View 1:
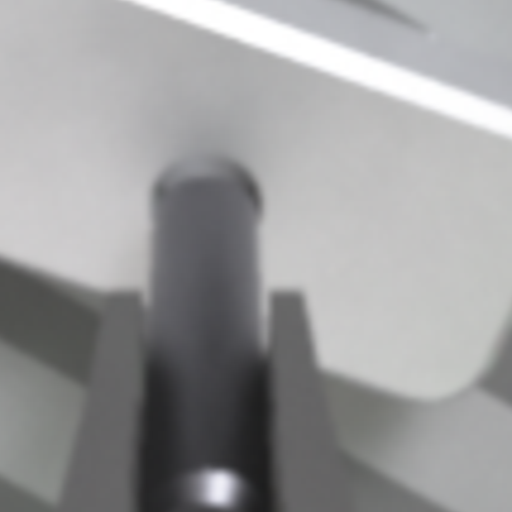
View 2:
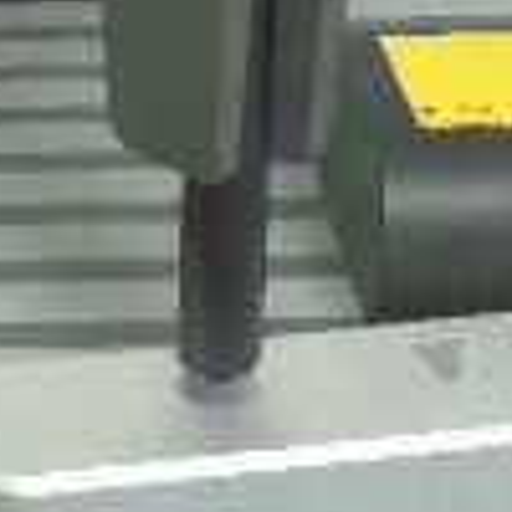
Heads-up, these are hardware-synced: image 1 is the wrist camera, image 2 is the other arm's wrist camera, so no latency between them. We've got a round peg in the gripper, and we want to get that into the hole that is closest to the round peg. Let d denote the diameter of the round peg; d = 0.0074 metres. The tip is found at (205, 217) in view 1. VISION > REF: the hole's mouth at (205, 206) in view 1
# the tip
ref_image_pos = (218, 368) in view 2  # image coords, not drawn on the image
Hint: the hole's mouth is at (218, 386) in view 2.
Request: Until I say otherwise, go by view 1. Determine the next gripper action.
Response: It's lined up and straight, so push it straight in.
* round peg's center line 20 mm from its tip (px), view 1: (205, 371)
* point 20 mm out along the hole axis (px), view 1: (205, 355)
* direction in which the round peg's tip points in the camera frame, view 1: [0.00, -0.28, 0.96]
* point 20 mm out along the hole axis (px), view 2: (225, 172)
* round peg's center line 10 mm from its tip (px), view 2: (222, 263)
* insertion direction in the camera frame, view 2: [0.04, 0.90, 0.44]
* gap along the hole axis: 1.7 mm
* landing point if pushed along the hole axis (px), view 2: (218, 386)
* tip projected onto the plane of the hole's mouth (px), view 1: (205, 206)
